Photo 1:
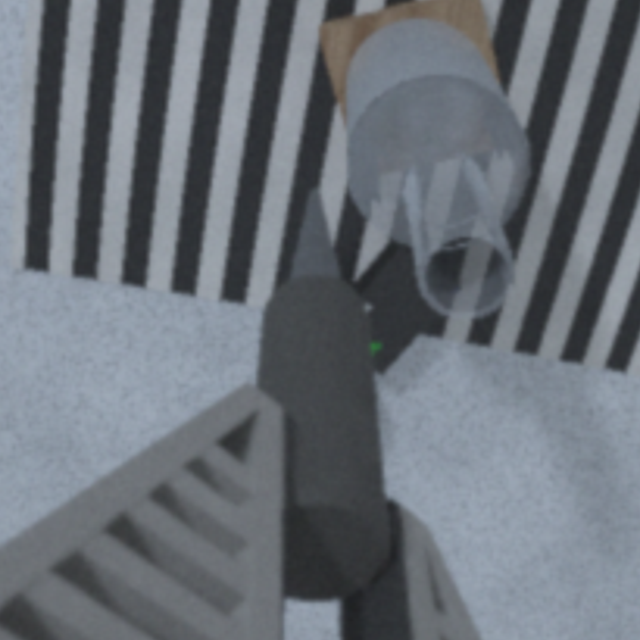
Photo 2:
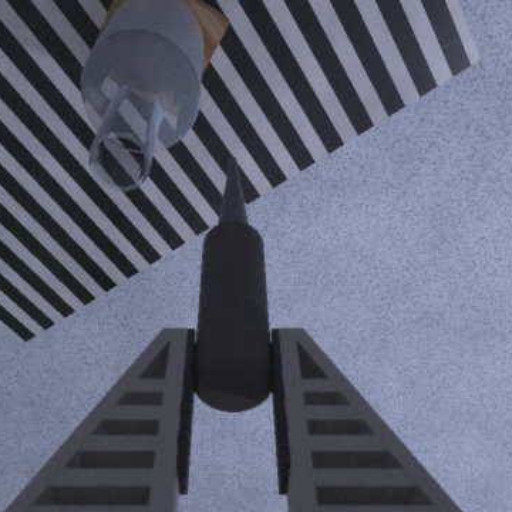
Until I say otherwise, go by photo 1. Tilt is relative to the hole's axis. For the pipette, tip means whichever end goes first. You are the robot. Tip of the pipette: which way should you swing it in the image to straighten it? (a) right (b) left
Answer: a
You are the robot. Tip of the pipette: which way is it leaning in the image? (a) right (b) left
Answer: b
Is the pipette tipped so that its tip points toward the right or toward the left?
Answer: Its tip points toward the left.
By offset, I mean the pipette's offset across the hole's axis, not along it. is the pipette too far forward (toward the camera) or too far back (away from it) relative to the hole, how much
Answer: too far forward, 24.6 mm
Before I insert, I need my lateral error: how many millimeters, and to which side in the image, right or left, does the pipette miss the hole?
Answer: 26.1 mm, left
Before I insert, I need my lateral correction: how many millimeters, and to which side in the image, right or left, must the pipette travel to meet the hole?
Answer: 26.1 mm, right
